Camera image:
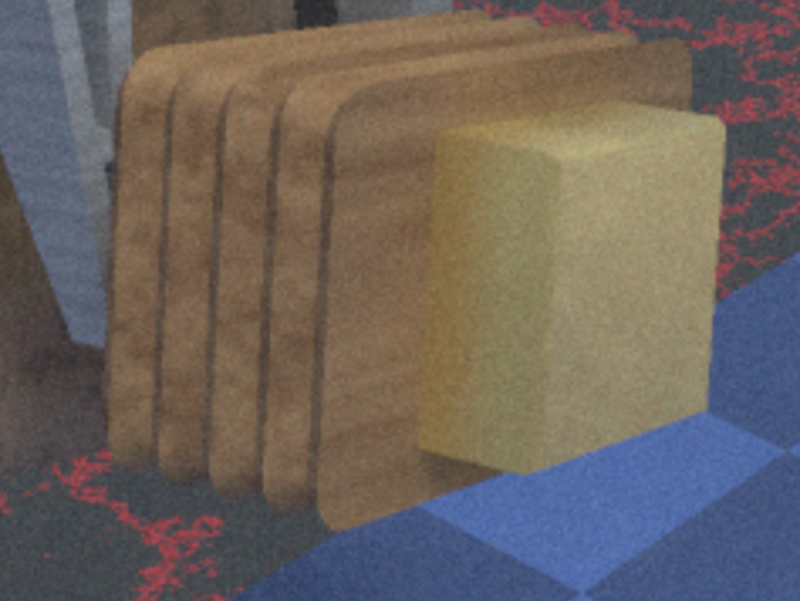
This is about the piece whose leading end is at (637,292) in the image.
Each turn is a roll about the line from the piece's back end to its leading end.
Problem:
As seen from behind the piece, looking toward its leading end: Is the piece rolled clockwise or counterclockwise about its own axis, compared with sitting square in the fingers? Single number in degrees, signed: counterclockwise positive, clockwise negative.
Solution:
11.8
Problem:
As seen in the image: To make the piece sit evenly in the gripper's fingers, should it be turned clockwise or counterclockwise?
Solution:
counterclockwise
